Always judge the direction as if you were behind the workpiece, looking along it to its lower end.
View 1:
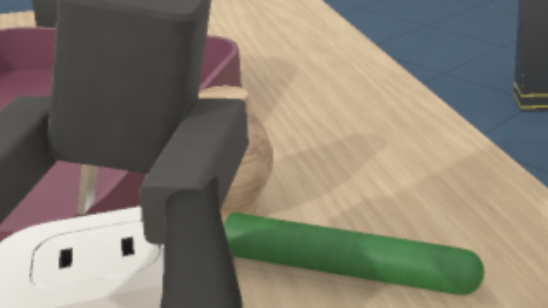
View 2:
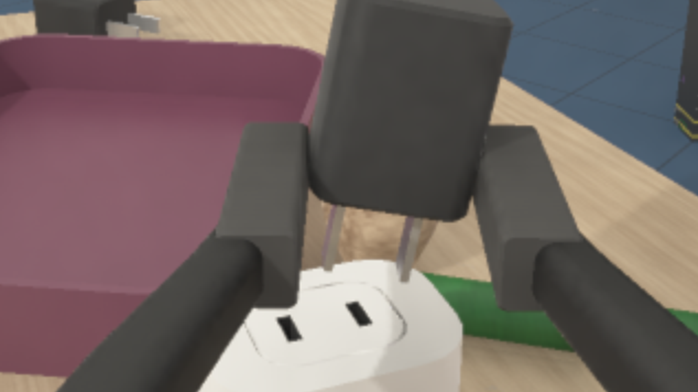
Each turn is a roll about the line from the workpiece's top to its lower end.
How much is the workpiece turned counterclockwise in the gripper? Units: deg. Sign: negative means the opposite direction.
4
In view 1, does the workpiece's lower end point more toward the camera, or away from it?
away
